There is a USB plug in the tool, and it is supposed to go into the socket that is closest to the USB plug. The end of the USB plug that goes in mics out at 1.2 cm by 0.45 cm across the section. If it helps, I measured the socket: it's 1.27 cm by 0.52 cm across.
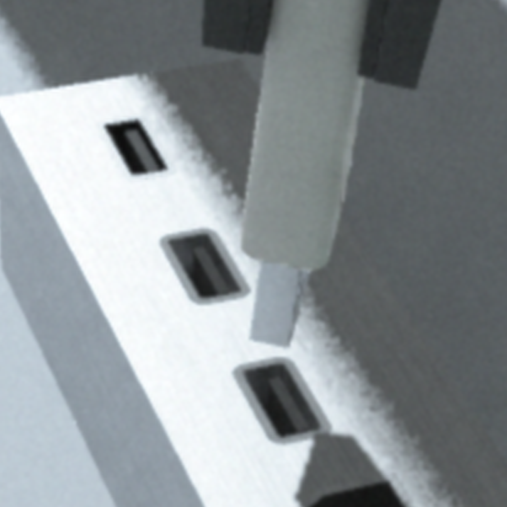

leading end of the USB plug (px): (278, 311)
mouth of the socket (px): (281, 399)
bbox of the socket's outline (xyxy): [240, 361, 323, 439]
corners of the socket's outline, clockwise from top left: (240, 370), (283, 361), (323, 429), (278, 439)
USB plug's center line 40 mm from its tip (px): (325, 11)
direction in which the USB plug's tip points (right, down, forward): [-0.17, 0.77, 0.62]
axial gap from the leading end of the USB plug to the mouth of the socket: 11.5 mm
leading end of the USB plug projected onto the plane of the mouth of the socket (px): (276, 393)
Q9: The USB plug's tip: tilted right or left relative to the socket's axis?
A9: left
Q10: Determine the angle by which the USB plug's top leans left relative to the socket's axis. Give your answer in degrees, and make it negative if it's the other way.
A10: -5
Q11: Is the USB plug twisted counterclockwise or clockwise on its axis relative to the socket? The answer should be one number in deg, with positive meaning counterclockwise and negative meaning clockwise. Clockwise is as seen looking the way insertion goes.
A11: -30
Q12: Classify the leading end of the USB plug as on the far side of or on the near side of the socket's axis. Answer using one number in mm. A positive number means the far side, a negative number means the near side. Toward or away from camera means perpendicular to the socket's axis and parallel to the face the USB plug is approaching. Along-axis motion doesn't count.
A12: 1.1
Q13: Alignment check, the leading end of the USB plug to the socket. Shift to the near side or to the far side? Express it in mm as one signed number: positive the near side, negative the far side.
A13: 1.1
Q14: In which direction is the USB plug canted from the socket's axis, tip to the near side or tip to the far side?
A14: far side
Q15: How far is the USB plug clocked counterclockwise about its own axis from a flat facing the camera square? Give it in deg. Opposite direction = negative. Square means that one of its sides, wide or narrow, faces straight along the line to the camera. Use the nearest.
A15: -5
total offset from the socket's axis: 1.3 mm
